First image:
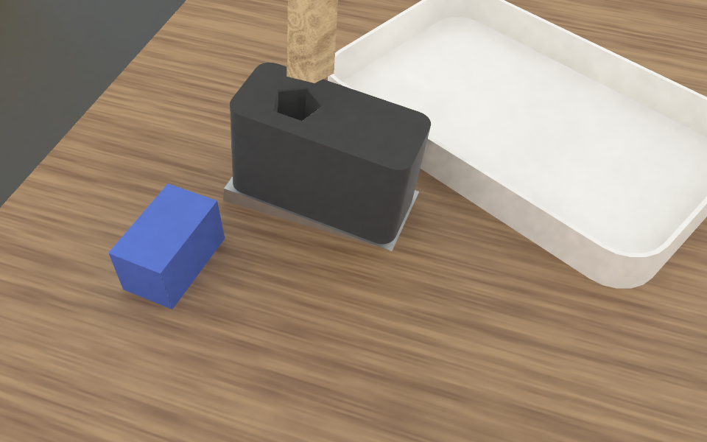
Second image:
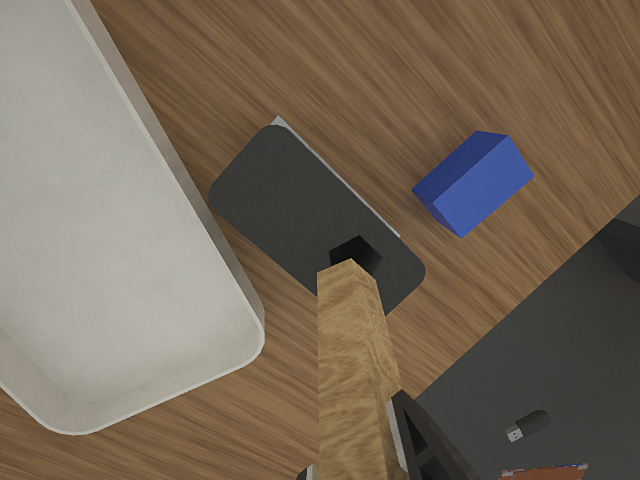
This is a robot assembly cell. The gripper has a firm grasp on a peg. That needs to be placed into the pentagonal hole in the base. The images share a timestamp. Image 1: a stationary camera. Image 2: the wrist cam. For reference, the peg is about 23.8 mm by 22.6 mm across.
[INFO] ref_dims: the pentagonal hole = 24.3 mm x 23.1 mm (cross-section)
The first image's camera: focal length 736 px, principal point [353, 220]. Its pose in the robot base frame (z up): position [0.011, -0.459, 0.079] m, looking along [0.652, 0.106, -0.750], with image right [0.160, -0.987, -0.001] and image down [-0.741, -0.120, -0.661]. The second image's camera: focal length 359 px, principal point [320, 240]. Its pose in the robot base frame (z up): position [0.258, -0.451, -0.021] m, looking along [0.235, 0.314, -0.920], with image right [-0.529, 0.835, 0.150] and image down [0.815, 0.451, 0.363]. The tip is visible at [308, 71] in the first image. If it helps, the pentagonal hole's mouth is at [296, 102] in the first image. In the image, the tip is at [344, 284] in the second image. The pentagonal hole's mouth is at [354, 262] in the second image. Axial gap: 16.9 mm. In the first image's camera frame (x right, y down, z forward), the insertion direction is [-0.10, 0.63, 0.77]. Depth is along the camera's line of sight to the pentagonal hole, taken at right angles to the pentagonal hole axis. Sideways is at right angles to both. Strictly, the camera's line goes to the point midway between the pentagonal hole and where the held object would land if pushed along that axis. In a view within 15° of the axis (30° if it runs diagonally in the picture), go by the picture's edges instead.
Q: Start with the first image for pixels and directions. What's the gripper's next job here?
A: Swing the peg's tail end 13 deg toward the viewer, pivoting on its tip. Shift the peg 5.2 mm to the left and 5.0 mm toward the viewer. Then push it straight in.
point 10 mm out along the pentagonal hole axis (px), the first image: [297, 87]
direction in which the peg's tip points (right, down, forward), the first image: [-0.07, 0.78, 0.62]
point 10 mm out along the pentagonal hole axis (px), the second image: [358, 271]
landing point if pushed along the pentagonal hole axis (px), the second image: [339, 268]
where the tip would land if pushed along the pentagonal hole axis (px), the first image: [307, 97]
